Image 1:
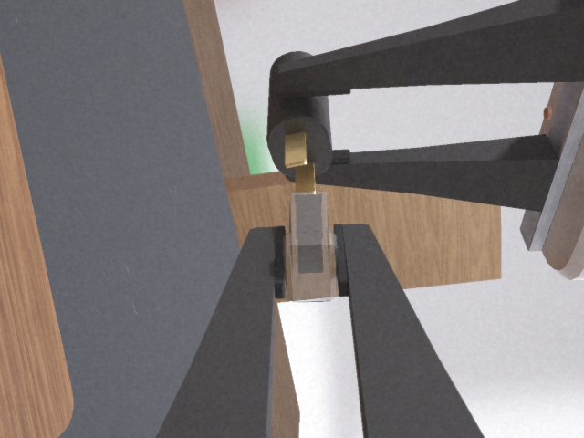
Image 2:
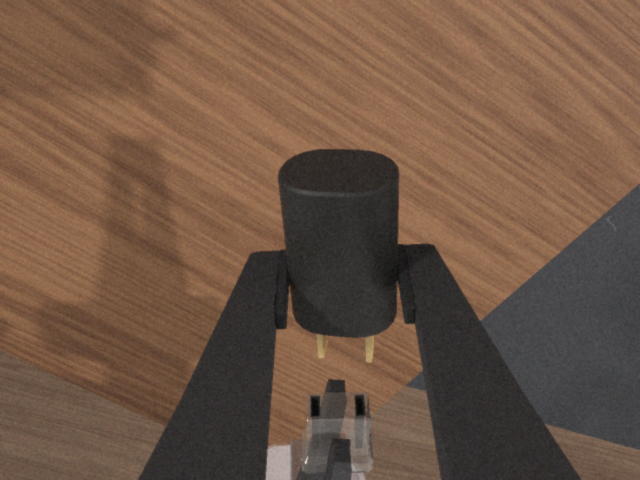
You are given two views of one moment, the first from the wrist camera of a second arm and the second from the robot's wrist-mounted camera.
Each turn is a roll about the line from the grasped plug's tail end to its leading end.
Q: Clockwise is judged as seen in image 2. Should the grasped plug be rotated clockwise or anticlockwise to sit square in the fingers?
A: anticlockwise
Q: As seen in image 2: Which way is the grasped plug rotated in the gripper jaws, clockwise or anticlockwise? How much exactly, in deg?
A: 10° clockwise
